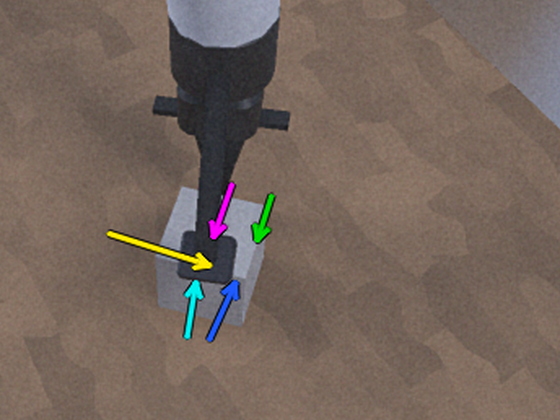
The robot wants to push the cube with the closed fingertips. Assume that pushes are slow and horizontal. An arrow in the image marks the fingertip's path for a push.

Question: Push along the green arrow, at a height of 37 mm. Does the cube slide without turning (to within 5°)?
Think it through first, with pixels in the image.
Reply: The push goes from [271, 196] to [257, 239].
In the image, it goes mostly down.
The center of mass is at [212, 257]. Projected to the push's height, it's at [212, 251].
The push's line passes right of the center of mass.
Pushing down, right of the center of mass, turns it clockwise.
Answer: No.
